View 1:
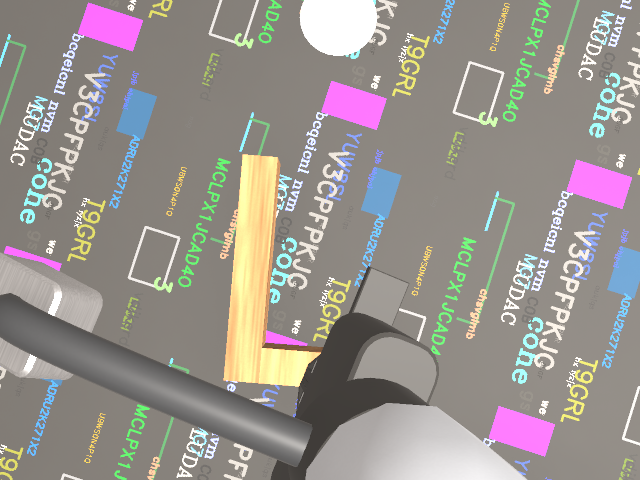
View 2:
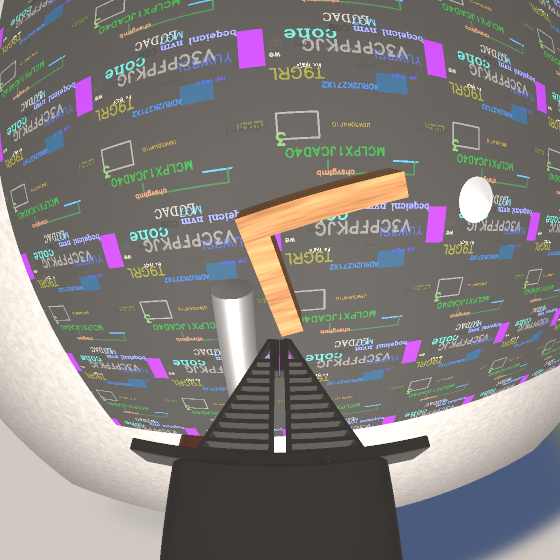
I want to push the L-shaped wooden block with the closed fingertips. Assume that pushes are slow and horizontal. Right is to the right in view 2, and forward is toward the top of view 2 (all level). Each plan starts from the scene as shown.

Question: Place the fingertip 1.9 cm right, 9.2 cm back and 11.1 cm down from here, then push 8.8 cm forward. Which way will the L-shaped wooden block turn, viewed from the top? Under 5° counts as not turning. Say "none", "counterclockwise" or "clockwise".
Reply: none

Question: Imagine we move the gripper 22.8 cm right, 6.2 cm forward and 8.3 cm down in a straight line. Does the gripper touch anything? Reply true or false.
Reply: false
